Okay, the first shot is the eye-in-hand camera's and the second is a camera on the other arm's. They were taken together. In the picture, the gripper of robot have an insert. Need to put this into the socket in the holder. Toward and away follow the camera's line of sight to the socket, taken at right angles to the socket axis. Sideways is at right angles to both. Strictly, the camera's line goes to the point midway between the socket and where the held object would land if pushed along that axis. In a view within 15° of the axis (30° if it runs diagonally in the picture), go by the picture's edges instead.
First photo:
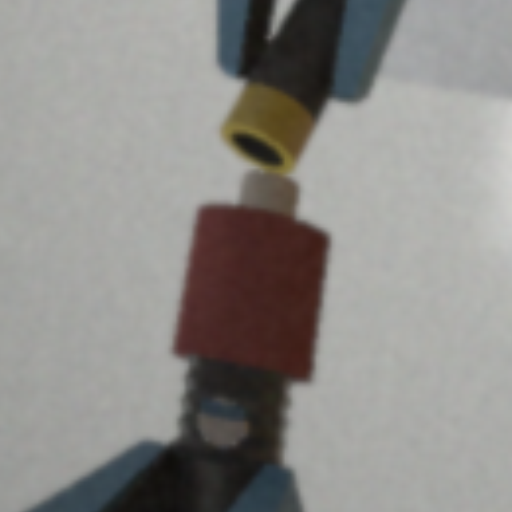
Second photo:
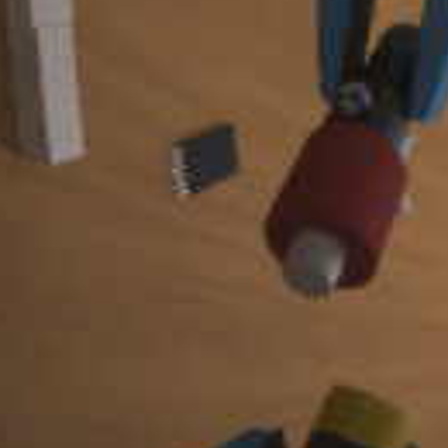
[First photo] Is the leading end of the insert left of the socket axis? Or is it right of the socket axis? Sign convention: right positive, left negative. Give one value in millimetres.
3
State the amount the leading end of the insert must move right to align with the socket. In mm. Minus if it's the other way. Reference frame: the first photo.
-3
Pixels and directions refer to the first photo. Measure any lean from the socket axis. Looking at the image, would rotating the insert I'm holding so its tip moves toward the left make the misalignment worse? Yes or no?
Yes
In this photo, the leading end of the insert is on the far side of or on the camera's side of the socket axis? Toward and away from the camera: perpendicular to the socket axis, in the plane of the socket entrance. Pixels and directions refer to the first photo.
camera's side
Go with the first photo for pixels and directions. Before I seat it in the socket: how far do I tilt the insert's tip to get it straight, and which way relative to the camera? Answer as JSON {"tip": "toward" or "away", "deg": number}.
{"tip": "away", "deg": 5}
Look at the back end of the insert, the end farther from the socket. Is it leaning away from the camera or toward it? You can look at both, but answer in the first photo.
Away
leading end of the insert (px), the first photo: (272, 180)
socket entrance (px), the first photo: (257, 149)
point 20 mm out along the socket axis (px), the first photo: (193, 272)
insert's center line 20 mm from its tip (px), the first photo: (245, 342)
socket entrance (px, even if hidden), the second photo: (371, 407)
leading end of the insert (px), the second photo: (306, 281)
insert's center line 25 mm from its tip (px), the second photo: (358, 157)
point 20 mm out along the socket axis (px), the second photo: (425, 286)
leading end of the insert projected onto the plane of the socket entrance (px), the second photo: (275, 339)
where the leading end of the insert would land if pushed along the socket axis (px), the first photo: (303, 119)
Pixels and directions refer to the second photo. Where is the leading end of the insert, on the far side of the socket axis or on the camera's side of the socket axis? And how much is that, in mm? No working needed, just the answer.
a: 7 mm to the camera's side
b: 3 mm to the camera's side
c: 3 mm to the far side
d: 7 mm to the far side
a
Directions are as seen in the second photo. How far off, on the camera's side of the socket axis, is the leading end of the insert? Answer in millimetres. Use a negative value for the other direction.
7
